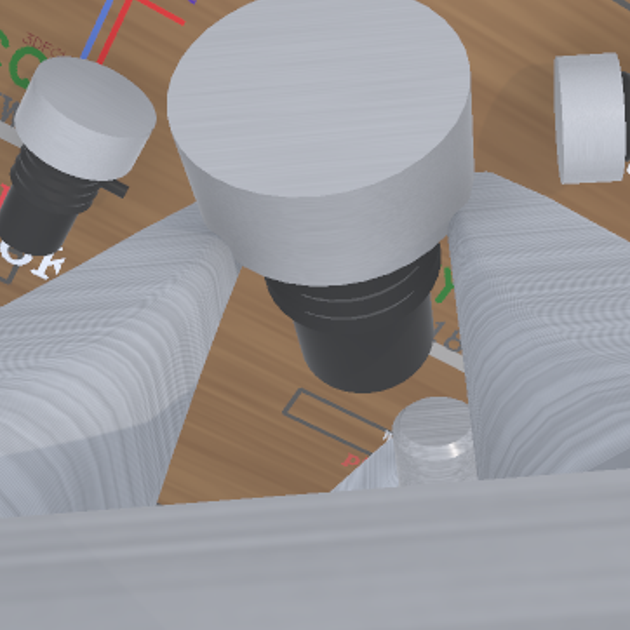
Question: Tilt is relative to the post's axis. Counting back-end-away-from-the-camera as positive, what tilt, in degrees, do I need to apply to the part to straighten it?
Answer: 19 degrees
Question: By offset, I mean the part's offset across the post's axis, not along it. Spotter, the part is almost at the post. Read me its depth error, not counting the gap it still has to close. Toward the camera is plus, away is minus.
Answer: -9.3 mm
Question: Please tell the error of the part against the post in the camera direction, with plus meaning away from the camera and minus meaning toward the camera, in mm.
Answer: +9.3 mm
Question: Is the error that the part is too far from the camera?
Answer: Yes
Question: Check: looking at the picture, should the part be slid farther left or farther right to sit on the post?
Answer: Farther right
